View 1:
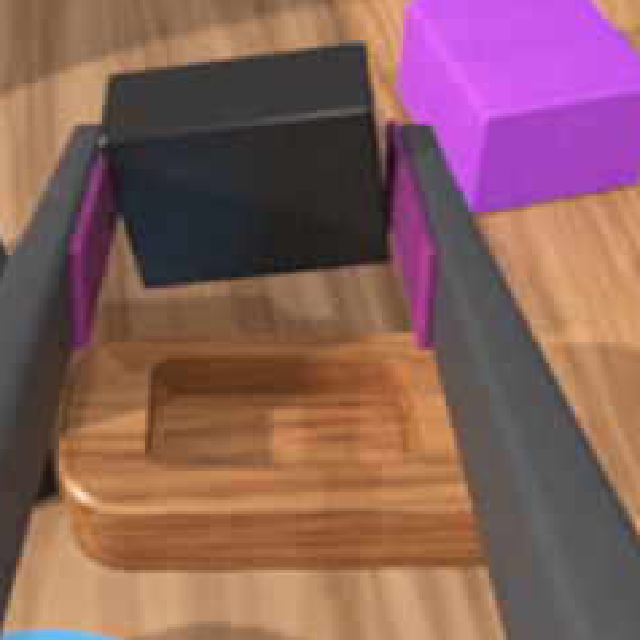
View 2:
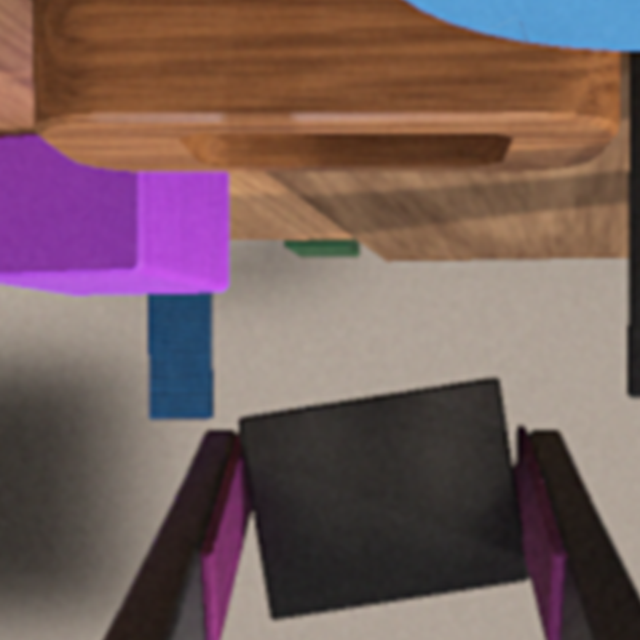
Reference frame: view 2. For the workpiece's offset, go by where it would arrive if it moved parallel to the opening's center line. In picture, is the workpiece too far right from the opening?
Yes
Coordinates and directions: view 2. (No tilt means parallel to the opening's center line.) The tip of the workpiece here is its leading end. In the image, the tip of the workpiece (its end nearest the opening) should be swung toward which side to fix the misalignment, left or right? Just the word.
right
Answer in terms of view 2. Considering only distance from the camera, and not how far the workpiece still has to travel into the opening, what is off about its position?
It is too far from the camera
